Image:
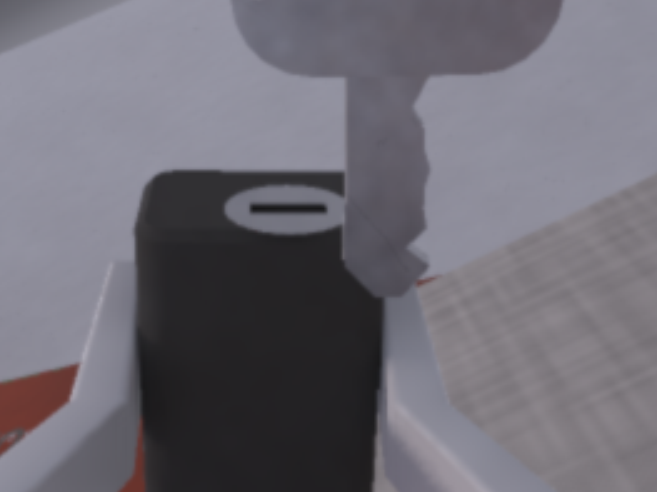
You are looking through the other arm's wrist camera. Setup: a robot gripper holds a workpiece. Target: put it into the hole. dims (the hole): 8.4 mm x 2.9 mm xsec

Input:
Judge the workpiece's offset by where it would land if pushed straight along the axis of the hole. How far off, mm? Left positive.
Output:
-10.1 mm

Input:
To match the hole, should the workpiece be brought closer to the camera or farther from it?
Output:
Farther

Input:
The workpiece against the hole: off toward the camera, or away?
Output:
toward the camera

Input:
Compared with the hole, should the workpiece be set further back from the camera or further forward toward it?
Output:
Further back

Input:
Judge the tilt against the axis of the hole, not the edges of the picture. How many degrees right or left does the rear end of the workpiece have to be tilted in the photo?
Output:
1.5° right.

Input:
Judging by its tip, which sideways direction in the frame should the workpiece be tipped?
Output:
Left
